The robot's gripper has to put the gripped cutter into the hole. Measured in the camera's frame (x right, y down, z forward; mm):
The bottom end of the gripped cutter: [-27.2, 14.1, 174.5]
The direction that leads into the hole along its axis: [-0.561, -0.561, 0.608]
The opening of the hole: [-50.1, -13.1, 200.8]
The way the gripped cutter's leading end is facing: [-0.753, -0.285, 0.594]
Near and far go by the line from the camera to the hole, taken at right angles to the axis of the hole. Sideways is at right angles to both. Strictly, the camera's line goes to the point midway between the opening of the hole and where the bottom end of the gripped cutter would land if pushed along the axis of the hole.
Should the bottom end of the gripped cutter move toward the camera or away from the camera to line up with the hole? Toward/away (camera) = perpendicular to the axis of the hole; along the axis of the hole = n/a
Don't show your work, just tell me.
Toward
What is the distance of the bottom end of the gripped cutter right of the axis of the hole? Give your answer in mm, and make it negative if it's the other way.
-2.9
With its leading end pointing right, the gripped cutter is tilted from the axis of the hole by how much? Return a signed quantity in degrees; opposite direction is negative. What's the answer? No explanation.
-18.6
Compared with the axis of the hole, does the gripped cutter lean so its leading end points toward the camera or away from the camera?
Away
